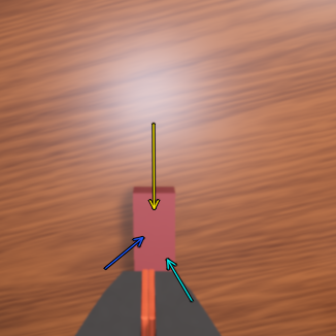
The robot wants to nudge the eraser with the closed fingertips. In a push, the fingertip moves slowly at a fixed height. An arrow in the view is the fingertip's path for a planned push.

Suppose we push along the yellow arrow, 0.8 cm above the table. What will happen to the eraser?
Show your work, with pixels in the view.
The push goes from (153, 123) to (154, 208).
In the view, it goes mostly down.
The center of mass is at (154, 237).
The push's line passes through the center of mass.
Pushing down, through the center of mass, slides it with almost no turn.
Answer: It slides along with almost no turn.
